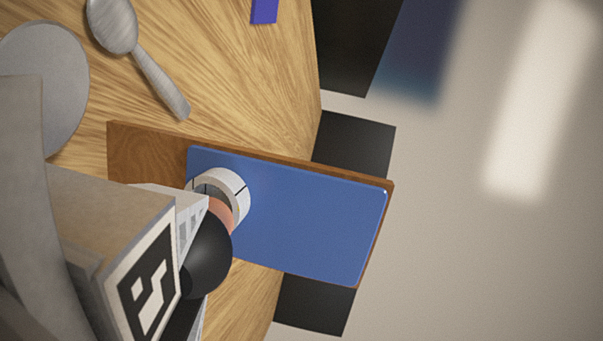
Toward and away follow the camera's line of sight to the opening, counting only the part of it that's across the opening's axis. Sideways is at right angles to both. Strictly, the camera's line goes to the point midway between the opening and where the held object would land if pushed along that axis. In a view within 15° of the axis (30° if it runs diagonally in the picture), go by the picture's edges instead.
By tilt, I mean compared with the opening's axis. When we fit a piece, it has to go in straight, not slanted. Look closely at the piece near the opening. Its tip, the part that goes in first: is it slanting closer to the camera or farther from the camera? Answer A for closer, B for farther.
B

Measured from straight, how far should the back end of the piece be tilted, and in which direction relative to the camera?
10°, away from the camera

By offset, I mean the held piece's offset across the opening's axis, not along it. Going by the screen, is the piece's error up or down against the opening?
The error is down on the screen.

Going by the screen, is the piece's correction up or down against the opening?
The correction is up on the screen.
